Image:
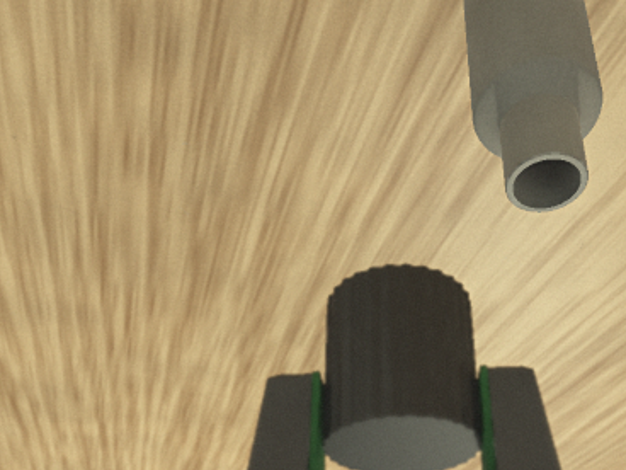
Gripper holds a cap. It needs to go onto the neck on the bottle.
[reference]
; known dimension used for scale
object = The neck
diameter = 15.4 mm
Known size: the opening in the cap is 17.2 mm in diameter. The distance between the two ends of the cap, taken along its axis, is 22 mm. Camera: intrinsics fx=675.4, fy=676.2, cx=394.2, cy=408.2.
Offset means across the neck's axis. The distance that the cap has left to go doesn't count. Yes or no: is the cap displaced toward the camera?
Yes
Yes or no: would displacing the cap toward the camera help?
No
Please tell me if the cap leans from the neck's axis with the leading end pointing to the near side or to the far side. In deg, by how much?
1 deg to the near side
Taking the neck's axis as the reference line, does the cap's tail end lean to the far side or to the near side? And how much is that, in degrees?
1 deg to the far side
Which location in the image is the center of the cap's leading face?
[398, 308]
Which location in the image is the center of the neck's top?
[546, 184]
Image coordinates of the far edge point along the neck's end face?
[545, 213]
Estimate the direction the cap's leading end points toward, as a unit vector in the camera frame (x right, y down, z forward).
[-0.02, -0.90, 0.43]
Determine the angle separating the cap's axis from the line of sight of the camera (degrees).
56
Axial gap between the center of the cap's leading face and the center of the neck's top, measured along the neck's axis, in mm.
37 mm
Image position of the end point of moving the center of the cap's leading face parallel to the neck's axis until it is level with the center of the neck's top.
[397, 127]
